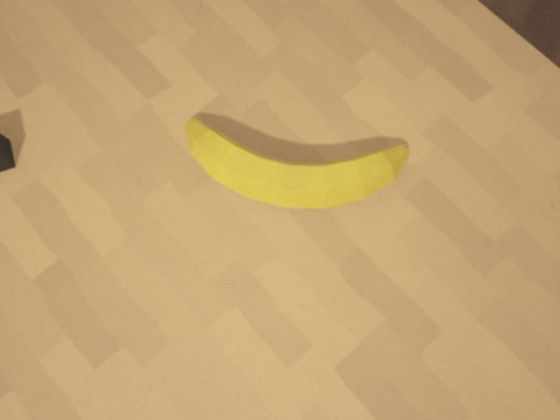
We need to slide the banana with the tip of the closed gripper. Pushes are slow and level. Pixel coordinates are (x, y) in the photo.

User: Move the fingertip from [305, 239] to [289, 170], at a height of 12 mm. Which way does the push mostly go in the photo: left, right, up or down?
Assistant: up

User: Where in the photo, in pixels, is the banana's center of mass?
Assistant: [290, 172]

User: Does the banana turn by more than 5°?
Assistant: No
